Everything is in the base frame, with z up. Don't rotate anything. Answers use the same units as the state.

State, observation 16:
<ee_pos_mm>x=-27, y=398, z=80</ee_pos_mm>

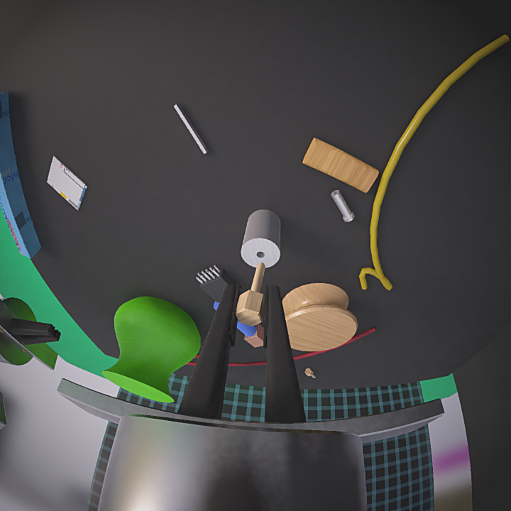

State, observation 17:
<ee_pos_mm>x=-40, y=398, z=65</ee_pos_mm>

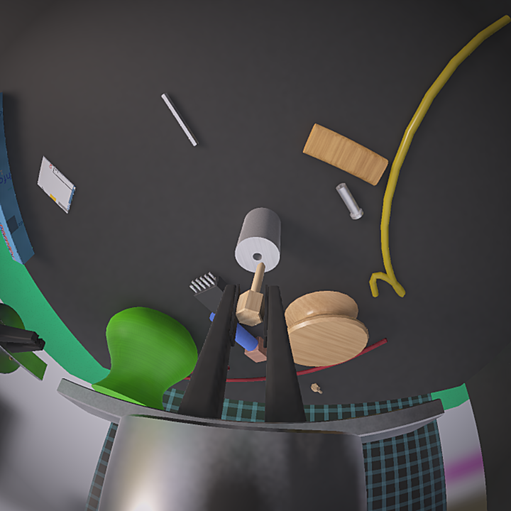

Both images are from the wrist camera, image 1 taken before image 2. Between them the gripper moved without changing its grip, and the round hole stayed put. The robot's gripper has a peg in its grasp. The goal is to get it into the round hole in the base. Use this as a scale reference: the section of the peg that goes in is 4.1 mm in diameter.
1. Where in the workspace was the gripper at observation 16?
x=-27, y=398, z=80
